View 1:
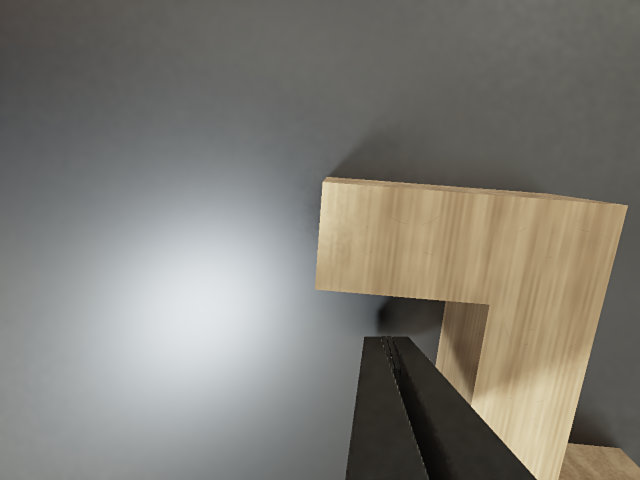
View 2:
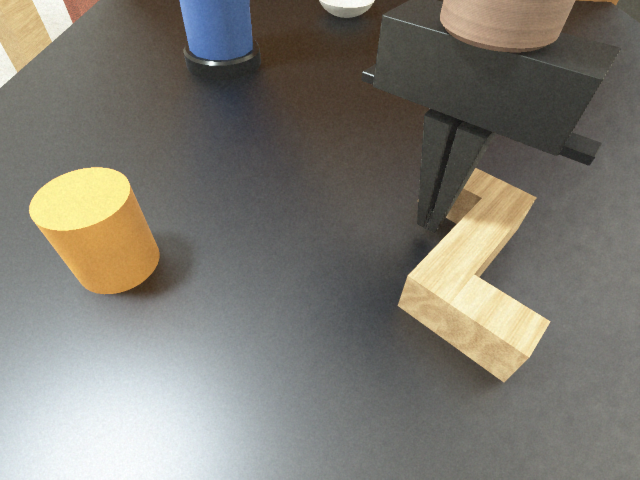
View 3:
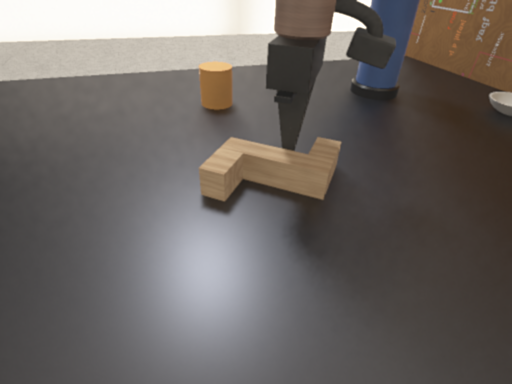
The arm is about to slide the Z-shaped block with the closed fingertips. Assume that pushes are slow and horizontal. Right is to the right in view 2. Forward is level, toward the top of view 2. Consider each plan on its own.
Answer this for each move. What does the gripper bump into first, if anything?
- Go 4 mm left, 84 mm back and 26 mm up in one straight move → The Z-shaped block
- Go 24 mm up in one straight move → Nothing
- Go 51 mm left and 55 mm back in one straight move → Nothing
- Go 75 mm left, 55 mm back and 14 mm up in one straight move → Nothing
